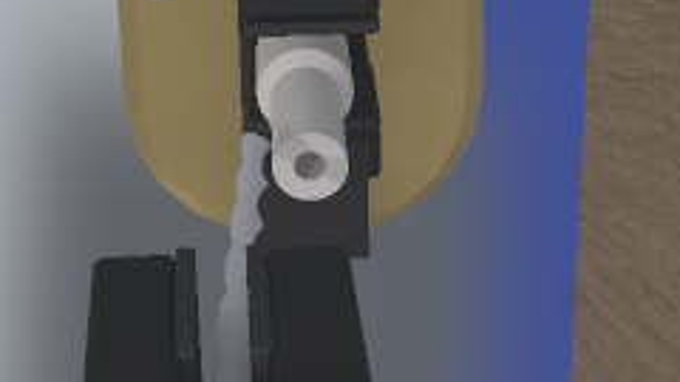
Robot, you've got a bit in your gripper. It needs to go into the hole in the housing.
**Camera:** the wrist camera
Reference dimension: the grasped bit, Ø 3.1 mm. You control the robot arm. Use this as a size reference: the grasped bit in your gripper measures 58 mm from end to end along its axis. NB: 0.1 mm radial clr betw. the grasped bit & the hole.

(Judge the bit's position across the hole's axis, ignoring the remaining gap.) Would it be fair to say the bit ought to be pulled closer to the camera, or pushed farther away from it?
pushed
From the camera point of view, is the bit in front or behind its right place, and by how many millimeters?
In front, 4 mm
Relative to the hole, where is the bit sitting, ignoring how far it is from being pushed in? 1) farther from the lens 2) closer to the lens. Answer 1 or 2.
2
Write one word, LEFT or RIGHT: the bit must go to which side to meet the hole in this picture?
RIGHT
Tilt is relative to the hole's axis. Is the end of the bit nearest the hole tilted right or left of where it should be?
right
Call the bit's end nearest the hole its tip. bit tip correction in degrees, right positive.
-3
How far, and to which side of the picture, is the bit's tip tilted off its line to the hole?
3° to the right
